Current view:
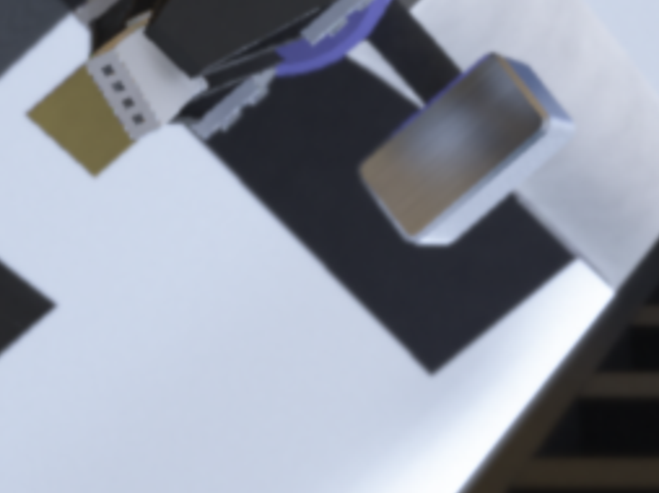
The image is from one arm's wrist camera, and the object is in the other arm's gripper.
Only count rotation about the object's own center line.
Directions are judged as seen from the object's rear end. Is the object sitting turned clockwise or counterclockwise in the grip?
Counterclockwise
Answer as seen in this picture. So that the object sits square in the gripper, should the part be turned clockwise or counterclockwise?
Counterclockwise
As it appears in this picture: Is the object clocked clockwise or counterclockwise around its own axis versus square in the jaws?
Clockwise
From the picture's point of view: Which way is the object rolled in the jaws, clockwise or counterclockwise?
Clockwise
